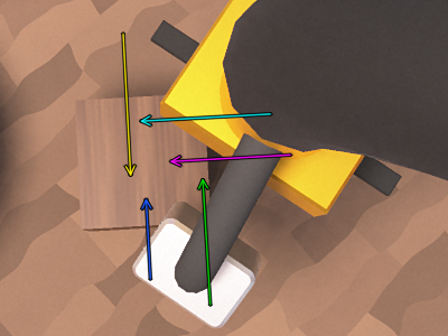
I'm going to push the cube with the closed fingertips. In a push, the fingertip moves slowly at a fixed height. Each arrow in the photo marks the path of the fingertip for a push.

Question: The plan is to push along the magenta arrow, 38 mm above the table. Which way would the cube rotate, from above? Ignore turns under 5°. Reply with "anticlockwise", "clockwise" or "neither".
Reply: neither
